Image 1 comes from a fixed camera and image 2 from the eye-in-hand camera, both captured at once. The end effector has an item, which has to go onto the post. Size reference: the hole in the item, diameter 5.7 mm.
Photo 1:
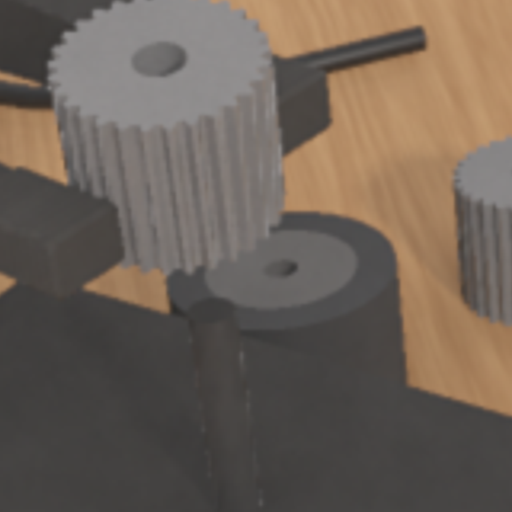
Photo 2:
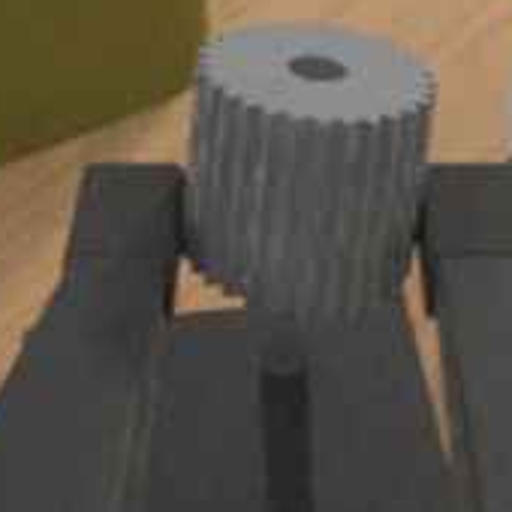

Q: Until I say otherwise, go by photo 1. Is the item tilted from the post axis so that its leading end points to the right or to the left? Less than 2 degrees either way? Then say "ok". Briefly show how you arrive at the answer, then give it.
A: Leading end at [179, 203]
10 mm back along its center line: [169, 128]
If it were straight, that would be at [167, 118]
The difference has a component of 0.1 px to the right
At about 9.73 px/mm, that's 0.1 / 9.73 = 0.0 mm
Its back end leans asin(0.0 / 10) = 0° that way
So: ok
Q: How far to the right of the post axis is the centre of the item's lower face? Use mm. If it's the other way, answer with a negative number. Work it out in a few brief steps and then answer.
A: Leading end at [179, 203], post at [211, 310]
Gap along the axis ≈ 13.6 mm
Pushed straight on, it lands at [195, 314]
Its miss has a component of 16.8 px to the left
Scale that way ≈ 9.23 px/mm
Offset = 16.8 / 9.23 = 1.8 mm
So: -1.8
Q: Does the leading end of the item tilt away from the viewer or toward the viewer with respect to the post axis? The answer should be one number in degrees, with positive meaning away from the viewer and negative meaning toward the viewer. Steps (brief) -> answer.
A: If it were straight, the item would be seen about 62° from end-on
It's seen about 50° from end-on
Its back end leans 62 - 50 = 12° toward the viewer, so its leading end points away from the viewer
So: 12
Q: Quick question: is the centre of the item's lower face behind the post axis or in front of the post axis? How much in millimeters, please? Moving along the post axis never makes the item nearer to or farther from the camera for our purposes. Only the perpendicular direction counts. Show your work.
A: Photo 1: leading end at [179, 203], post at [211, 310]
Photo 2: leading end at [295, 249], post at [283, 354]
Let g be the gap along the axis, d the offset away from photo 1's camera, and s the offset to the right in photo 1
s ≈ -1.8 mm
In photo 1 it looks 11.5 mm out along the axis: 0.86 g + 0.5 d = 11.5
In photo 2 it looks 9.3 mm out along the axis: 0.73 g - 0.49 d + 0.48 s = 9.3
Solving: g = 13.6 mm, d = -0.4 mm
So: in front, 0.4 mm
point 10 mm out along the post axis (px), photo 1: [200, 229]
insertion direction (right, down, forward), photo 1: [0.10, 0.79, 0.60]
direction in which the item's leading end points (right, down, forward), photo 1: [0.08, 0.66, 0.75]
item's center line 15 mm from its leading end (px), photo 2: [313, 105]
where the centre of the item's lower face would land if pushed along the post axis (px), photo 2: [299, 361]
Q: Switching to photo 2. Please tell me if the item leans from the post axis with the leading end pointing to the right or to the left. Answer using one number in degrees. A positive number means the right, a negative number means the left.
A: -8
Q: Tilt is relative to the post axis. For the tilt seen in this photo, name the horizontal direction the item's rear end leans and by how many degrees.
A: Right, 8°
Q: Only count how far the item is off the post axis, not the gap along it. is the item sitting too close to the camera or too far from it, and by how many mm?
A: too close to the camera, 0.9 mm
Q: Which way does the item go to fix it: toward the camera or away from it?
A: Away from the camera, 0.9 mm.
